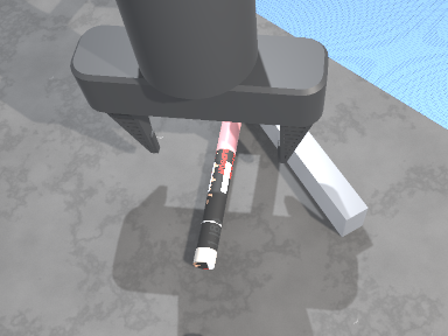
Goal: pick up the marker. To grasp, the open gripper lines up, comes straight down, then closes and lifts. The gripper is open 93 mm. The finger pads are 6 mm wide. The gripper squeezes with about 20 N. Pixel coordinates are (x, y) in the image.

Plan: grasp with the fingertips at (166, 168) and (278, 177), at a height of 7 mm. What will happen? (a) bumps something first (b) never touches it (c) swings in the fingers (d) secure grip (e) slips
d
